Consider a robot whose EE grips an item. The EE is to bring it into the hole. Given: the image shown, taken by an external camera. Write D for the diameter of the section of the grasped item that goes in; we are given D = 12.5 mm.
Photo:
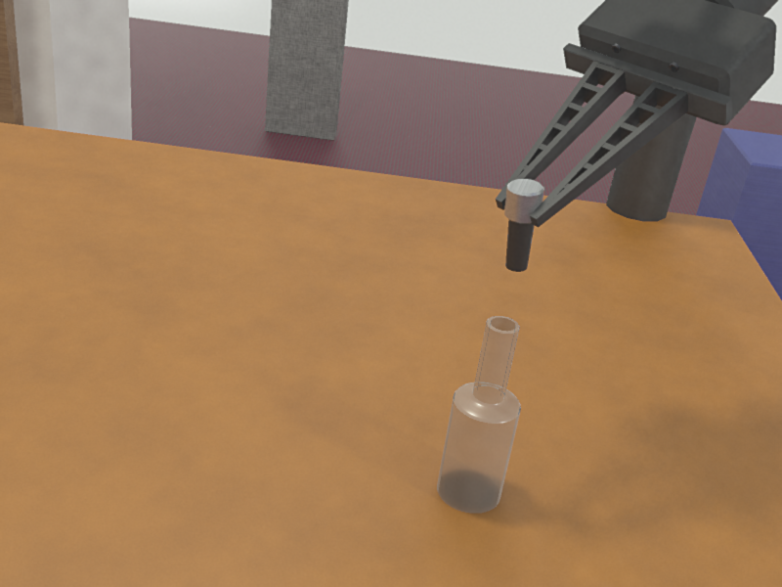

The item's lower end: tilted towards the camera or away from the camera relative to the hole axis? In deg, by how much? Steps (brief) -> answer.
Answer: Lower end at (516, 266)
30 mm back along its center line: (522, 212)
If it were straight, that would be at (527, 211)
The difference has a component of 1.7 px towards the camera
At about 0.8 px/mm, that's 1.7 / 0.8 = 2.1 mm
Its back end leans asin(2.1 / 30) = 4° that way, so its lower end points away from the camera
Answer: 4 degrees away
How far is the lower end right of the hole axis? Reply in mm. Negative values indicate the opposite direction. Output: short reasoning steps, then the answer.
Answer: Lower end at (516, 266), hole at (503, 324)
Gap along the axis ≈ 30.7 mm
Pushed straight in, it lands at (505, 318)
Its miss has a component of 1.3 px right
Scale that way ≈ 1.96 px/mm
Offset = 1.3 / 1.96 = 0.7 mm
Answer: 0.7
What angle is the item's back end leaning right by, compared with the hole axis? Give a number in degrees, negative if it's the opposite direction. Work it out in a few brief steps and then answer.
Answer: Lower end at (516, 266)
30 mm back along its center line: (522, 212)
If it were straight, that would be at (527, 211)
The difference has a component of 4.7 px left
At about 2.08 px/mm, that's 4.7 / 2.08 = 2.3 mm
Its back end leans asin(2.3 / 30) = 4° that way, so its lower end points right
Answer: -4
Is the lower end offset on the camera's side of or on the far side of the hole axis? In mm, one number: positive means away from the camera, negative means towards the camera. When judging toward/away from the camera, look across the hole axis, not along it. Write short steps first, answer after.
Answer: Lower end at (516, 266), hole at (503, 324)
Gap along the axis ≈ 30.7 mm
Pushed straight in, it lands at (505, 318)
Its miss has a component of 5.8 px away from the camera
Scale that way ≈ 0.96 px/mm
Offset = 5.8 / 0.96 = 6.0 mm
Answer: 6.0
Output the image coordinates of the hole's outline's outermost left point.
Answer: (490, 321)
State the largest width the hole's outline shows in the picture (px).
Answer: 26
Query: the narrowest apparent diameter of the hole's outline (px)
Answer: 13
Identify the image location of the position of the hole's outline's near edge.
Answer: (501, 330)
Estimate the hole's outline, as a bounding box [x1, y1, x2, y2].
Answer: [490, 317, 515, 330]
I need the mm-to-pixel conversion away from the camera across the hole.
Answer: 1.0
